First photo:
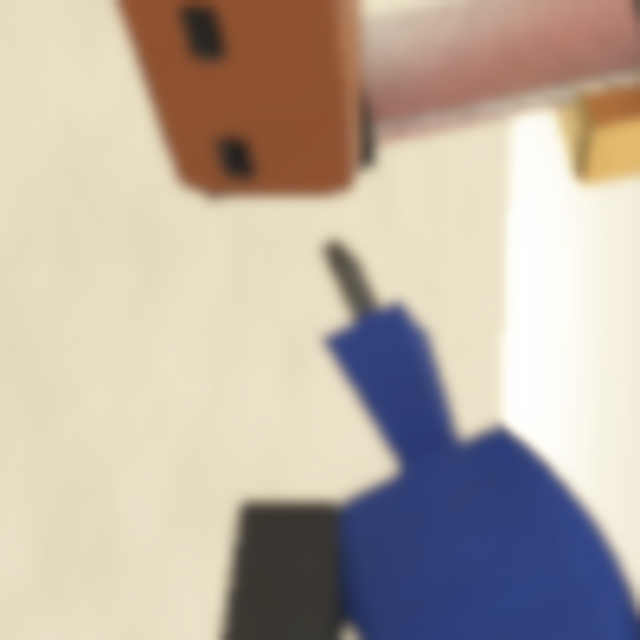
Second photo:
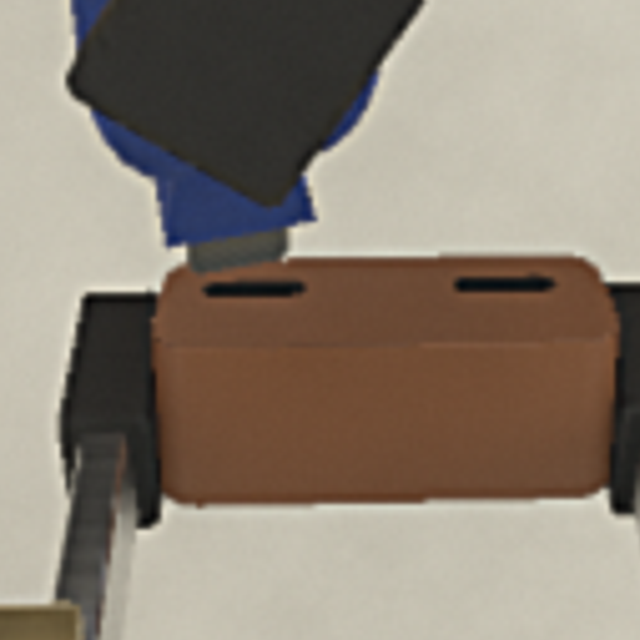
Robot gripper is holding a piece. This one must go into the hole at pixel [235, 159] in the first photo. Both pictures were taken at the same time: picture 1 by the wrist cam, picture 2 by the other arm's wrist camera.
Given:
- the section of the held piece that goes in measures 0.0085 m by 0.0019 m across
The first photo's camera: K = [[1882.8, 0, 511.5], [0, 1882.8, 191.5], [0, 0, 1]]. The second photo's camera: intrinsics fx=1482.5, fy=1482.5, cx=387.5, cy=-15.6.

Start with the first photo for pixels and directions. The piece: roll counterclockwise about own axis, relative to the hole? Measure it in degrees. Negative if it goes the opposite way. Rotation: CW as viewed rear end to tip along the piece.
12
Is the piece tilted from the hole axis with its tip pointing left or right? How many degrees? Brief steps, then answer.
Tip at (340, 254)
30 mm back along its center line: (492, 596)
If it were straight, that would be at (327, 631)
The difference has a component of 163.7 px right
At about 13.32 px/mm, that's 163.7 / 13.32 = 12.3 mm
Its rear end leans asin(12.3 / 30) = 24° that way, so its tip points left
So: left, 24°
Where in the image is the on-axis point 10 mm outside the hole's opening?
(229, 274)
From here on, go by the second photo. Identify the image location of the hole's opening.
(254, 288)
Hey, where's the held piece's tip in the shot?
(239, 258)
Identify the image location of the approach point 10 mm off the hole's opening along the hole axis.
(251, 188)
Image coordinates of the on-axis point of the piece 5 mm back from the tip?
(236, 221)
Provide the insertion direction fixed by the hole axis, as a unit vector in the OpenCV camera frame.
[0.00, 0.95, 0.32]
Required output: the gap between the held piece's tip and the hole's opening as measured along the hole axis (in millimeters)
8.0 mm
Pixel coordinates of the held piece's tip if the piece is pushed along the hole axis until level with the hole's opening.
(242, 342)
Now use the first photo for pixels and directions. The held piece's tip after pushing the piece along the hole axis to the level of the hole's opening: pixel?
(343, 163)
